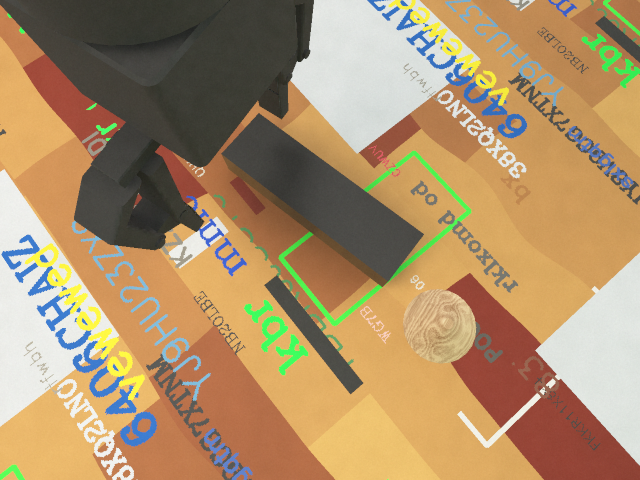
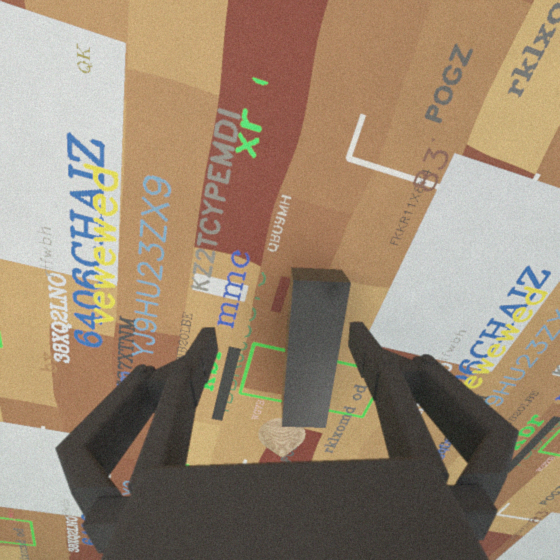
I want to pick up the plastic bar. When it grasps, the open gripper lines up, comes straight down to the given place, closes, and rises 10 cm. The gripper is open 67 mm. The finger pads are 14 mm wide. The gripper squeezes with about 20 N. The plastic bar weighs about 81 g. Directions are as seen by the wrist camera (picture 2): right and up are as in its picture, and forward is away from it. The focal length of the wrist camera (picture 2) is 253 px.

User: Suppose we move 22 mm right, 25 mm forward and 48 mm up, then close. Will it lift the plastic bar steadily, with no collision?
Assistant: No

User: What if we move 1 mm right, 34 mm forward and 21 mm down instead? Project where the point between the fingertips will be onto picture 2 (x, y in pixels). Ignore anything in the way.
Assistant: (284, 357)

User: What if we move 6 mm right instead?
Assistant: (295, 336)

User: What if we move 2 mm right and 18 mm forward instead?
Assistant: (286, 329)

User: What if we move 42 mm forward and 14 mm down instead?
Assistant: (281, 342)
